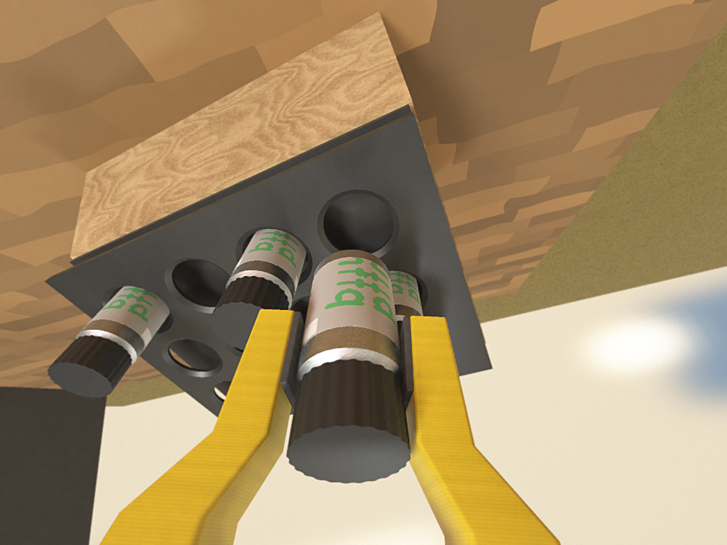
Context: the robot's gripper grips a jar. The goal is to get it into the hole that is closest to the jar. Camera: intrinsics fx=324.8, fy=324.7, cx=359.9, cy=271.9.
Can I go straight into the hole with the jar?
Yes. It's lined up and straight, so slide it straight in.
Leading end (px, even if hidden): (352, 277)
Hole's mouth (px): (358, 228)
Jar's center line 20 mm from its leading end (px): (351, 329)
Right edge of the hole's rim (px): (393, 231)
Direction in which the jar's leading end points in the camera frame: [-0.01, -0.59, 0.80]
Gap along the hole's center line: 2.8 cm
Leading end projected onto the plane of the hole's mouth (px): (355, 230)
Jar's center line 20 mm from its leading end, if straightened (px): (348, 329)
